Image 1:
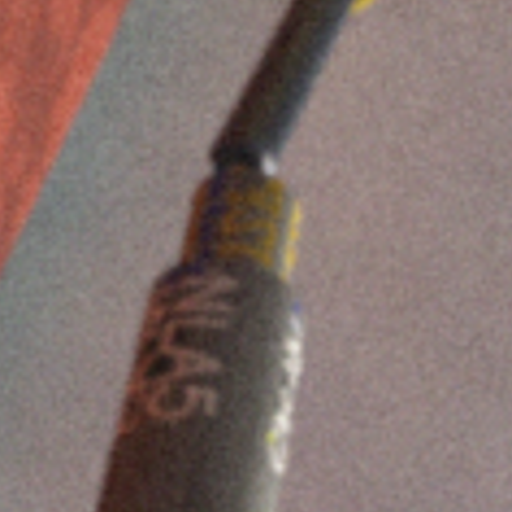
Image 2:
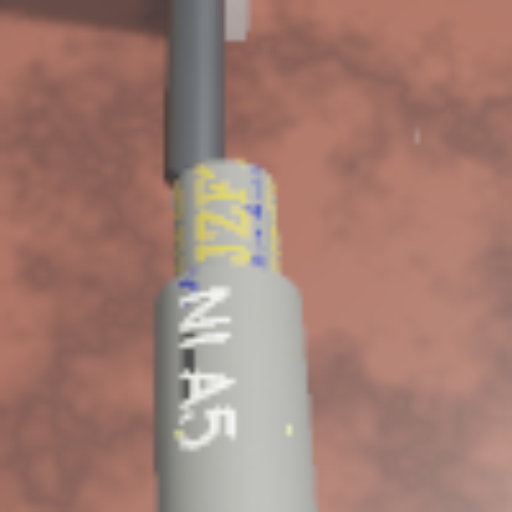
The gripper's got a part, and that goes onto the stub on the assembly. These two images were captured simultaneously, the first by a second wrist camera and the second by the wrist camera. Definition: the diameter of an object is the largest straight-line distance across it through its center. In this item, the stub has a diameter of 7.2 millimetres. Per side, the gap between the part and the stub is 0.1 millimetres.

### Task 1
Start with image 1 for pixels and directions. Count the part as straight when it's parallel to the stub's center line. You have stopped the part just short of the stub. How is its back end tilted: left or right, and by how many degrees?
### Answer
Right, 11°

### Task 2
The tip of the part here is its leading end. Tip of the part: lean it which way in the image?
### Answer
Right

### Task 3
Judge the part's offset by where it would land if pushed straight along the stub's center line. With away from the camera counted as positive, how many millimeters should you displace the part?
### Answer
-3 mm

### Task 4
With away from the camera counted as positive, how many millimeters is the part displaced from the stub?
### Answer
3 mm

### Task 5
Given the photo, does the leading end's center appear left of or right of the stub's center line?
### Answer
Right

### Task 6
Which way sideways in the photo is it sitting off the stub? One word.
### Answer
right
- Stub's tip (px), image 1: (239, 165)
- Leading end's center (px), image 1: (246, 205)
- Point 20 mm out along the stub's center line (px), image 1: (174, 289)
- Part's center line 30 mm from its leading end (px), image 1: (202, 427)
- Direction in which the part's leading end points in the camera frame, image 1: [0.19, -0.54, 0.82]
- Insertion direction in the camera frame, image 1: [0.37, -0.47, 0.80]
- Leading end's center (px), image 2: (223, 189)
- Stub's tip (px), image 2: (195, 184)
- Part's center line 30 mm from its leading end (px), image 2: (232, 429)
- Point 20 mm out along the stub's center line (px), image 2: (194, 350)
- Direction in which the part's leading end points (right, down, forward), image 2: [-0.02, -0.71, 0.71]
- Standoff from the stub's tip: 2 mm
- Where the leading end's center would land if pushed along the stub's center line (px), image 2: (223, 175)
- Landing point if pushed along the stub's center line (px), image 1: (251, 195)
